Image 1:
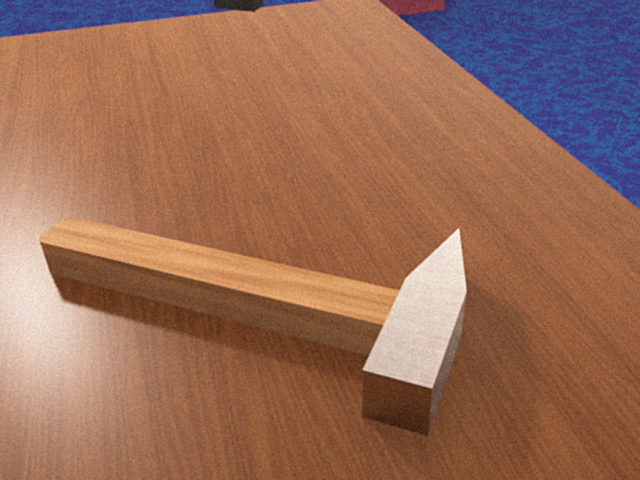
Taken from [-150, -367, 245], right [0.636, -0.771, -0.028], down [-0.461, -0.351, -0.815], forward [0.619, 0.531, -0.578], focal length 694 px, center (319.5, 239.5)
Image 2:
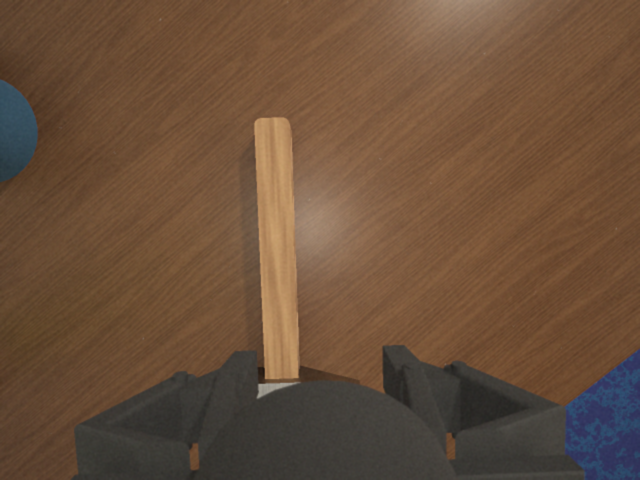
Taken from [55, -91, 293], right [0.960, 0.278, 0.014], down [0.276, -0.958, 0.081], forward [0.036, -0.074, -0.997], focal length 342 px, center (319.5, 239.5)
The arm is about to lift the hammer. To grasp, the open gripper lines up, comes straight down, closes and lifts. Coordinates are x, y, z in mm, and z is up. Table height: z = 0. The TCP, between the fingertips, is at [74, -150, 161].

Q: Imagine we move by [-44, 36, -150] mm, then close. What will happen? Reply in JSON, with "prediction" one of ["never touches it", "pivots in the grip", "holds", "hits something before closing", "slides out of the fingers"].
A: {"prediction": "pivots in the grip"}

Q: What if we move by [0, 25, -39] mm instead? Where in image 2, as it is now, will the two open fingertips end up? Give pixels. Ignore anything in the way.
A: [283, 291] and [381, 287]

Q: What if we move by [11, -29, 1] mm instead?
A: [264, 448] and [388, 443]
